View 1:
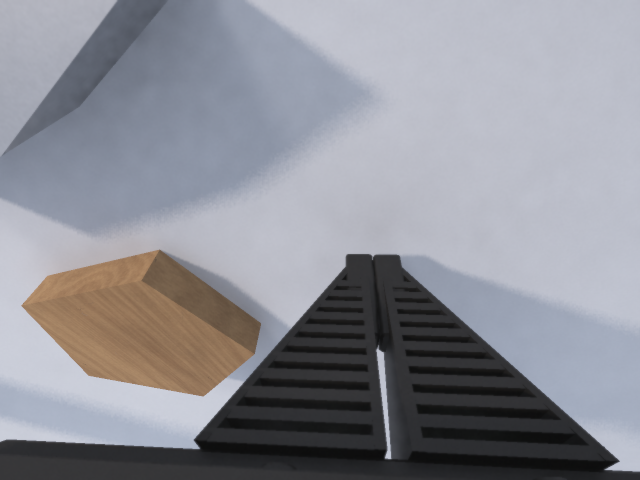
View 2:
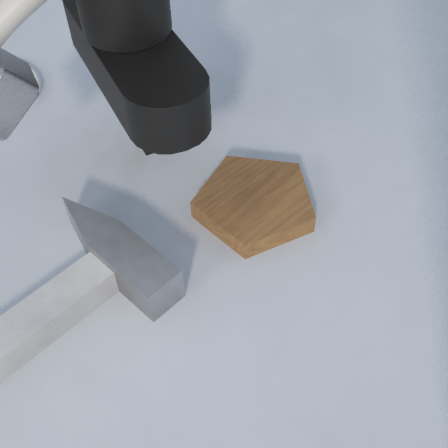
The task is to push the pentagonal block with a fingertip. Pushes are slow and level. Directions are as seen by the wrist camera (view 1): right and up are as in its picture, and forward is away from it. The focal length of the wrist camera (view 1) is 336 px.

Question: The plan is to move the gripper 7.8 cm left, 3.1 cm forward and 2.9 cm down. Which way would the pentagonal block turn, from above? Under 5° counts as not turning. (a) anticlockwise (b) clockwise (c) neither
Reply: c

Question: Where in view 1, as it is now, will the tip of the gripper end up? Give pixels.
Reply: (152, 333)

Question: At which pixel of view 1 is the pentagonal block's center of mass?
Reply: (153, 333)

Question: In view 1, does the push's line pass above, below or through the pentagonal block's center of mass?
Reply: Through it
